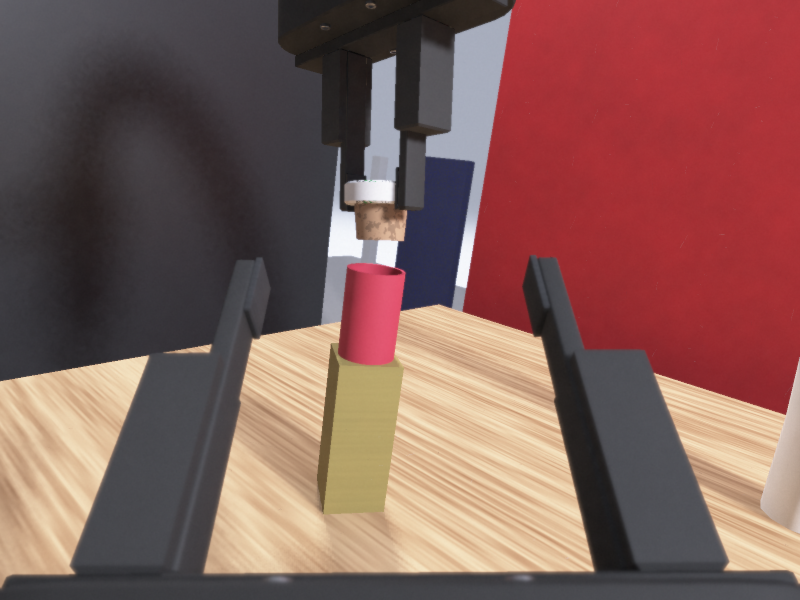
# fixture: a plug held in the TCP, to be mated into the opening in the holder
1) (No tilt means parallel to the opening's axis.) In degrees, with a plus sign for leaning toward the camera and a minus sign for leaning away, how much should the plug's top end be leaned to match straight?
+7°

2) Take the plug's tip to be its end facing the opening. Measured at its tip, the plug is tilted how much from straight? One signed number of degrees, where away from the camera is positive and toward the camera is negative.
-7°

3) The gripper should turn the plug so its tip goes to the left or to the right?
So the tip goes to the left.

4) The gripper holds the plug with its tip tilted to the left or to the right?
The tip is tilted to the right.
